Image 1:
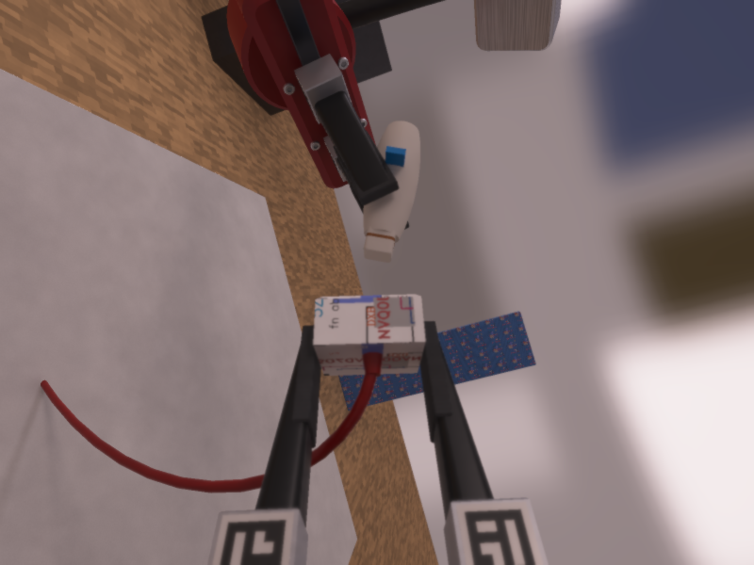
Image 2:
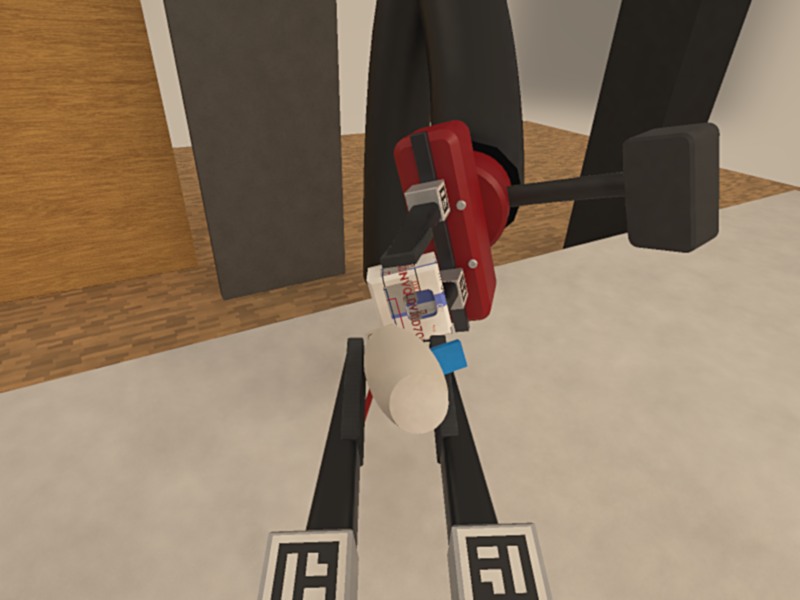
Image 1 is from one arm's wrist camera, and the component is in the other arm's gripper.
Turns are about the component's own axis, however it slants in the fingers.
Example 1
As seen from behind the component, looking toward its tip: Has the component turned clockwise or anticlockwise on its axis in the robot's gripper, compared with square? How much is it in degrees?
Anticlockwise, 15 degrees
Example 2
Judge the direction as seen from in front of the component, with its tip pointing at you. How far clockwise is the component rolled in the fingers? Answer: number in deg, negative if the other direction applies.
15
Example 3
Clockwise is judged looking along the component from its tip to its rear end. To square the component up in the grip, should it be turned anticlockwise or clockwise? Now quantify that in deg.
Anticlockwise, 15 degrees
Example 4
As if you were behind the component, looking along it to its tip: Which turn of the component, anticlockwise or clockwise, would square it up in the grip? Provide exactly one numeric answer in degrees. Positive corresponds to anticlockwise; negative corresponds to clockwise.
-15
